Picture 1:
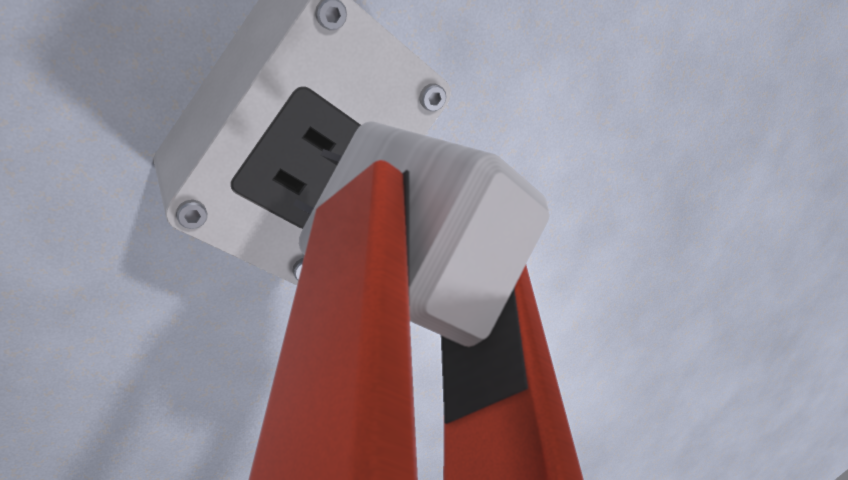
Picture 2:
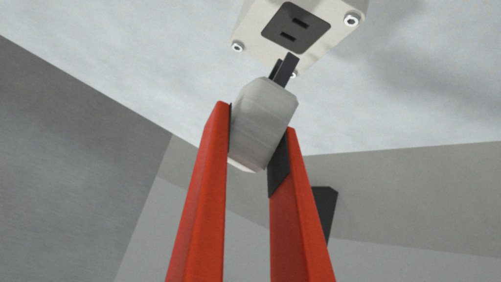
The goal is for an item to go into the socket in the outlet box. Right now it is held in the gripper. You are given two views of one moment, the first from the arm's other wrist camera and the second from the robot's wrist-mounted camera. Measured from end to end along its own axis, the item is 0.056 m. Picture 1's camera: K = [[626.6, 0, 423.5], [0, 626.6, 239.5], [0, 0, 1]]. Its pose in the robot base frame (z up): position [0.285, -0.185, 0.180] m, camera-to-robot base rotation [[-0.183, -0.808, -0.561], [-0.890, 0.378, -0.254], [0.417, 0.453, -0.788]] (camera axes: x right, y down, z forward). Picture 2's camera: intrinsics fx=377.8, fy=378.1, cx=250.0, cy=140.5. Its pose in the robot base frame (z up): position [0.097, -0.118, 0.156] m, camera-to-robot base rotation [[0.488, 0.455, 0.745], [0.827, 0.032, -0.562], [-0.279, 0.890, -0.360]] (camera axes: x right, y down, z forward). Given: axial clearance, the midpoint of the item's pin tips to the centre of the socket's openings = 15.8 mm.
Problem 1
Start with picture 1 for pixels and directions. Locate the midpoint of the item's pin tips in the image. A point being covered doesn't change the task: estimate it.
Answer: (317, 182)
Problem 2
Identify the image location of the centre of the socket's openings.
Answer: (304, 161)
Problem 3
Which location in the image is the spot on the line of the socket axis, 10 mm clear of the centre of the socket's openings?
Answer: (315, 176)
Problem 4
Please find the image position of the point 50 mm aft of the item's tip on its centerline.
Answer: (468, 249)
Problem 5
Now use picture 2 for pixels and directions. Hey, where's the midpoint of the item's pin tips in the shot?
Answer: (288, 58)
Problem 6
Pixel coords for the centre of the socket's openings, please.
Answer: (294, 30)
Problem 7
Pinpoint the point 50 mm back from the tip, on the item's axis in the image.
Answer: (239, 151)
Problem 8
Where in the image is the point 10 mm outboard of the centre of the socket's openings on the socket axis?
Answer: (289, 47)
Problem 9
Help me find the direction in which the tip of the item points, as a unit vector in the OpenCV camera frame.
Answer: [0.46, -0.87, 0.16]
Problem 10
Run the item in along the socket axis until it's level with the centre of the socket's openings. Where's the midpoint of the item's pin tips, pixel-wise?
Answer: (296, 32)
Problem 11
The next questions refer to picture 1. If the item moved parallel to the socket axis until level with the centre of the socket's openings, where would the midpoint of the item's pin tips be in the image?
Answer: (299, 158)
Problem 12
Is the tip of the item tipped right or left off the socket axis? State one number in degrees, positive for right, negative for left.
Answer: -15
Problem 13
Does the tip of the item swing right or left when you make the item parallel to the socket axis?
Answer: Right
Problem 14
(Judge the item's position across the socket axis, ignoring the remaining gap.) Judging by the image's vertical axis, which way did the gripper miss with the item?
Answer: Up
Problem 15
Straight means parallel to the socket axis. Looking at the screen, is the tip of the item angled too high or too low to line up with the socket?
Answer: Too low
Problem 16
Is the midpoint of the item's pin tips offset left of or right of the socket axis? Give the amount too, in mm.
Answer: Left, 1.1 mm
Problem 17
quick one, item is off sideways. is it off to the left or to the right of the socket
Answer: to the left
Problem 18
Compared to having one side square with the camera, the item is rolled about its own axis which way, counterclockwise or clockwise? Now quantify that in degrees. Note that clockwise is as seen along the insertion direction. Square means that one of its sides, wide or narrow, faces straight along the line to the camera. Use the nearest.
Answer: Clockwise, 6°
